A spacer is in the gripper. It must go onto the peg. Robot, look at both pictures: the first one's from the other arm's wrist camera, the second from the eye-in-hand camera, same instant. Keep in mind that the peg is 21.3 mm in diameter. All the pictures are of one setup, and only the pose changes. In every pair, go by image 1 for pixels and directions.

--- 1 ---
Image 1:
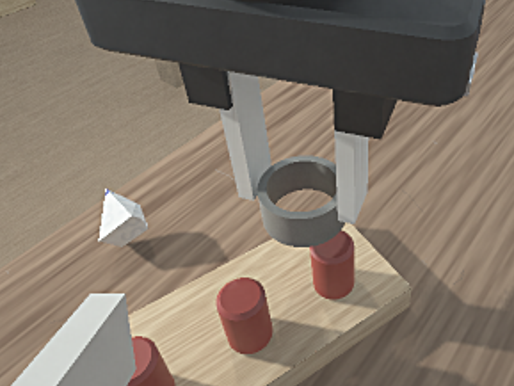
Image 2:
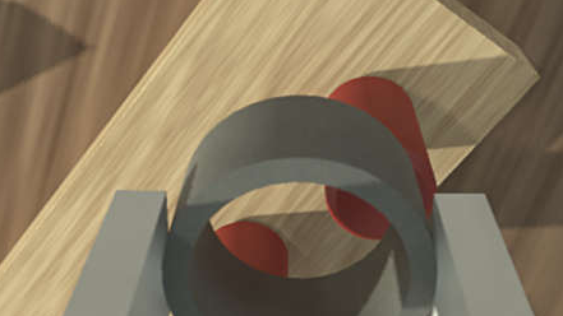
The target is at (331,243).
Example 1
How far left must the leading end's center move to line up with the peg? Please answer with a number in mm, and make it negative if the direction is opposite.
-12
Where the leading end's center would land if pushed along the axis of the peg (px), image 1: (306,226)

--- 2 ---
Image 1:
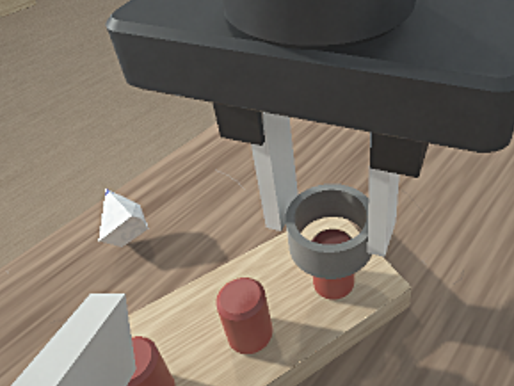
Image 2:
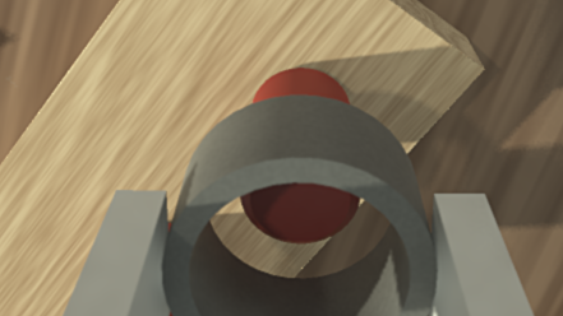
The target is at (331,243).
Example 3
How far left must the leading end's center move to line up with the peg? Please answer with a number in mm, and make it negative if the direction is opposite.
0
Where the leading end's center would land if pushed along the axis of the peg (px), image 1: (331,243)

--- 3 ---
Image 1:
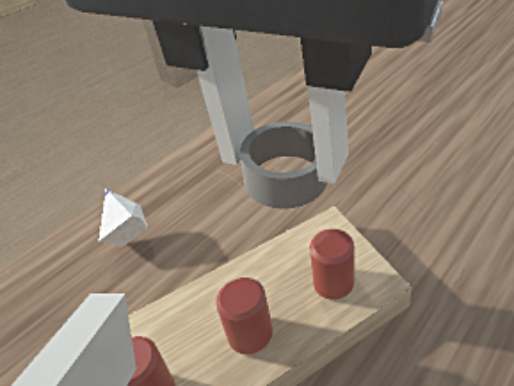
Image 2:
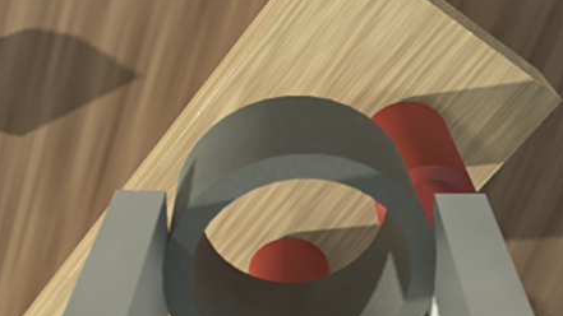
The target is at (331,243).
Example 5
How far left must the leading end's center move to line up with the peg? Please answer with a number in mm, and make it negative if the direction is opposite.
-19
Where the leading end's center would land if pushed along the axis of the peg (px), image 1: (289,205)

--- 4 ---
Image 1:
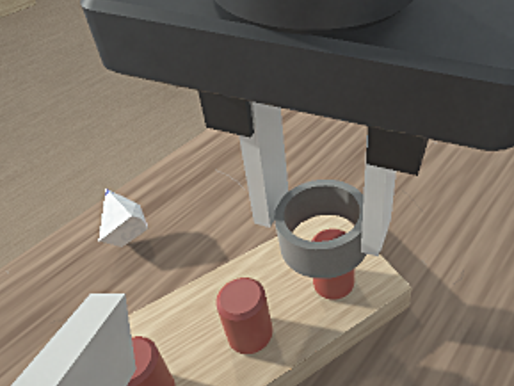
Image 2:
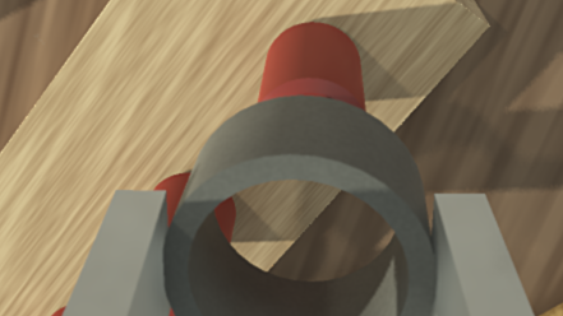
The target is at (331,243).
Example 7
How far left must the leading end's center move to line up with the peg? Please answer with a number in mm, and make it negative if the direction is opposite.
-3
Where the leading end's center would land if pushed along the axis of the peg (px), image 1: (326,254)

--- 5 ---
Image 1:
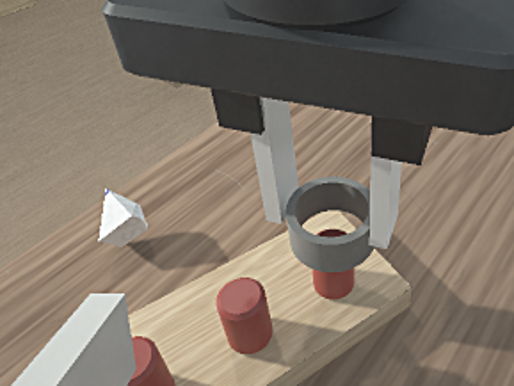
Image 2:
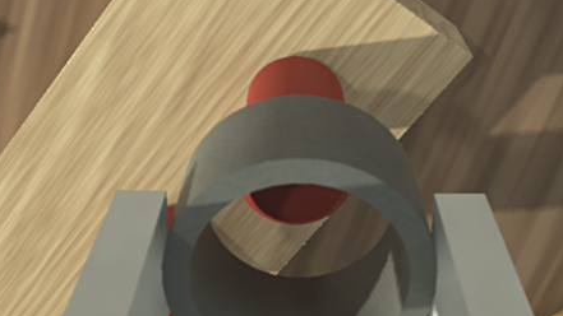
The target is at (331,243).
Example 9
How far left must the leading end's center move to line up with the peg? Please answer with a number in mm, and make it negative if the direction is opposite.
1
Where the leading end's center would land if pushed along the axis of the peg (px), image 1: (333,243)

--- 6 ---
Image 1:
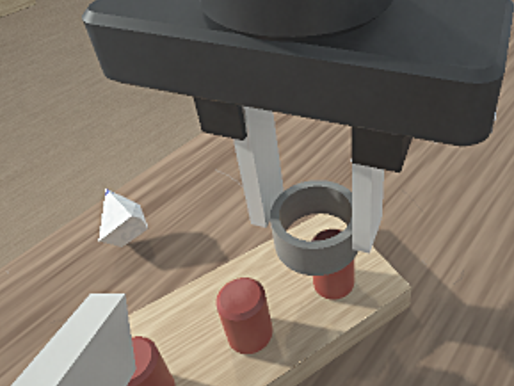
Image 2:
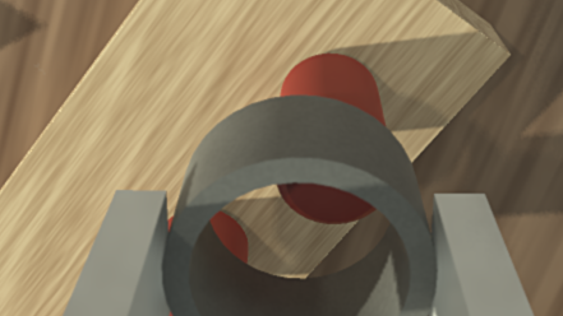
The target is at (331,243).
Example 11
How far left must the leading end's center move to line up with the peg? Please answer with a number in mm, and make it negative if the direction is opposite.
-6
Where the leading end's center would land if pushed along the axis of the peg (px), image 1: (318,243)
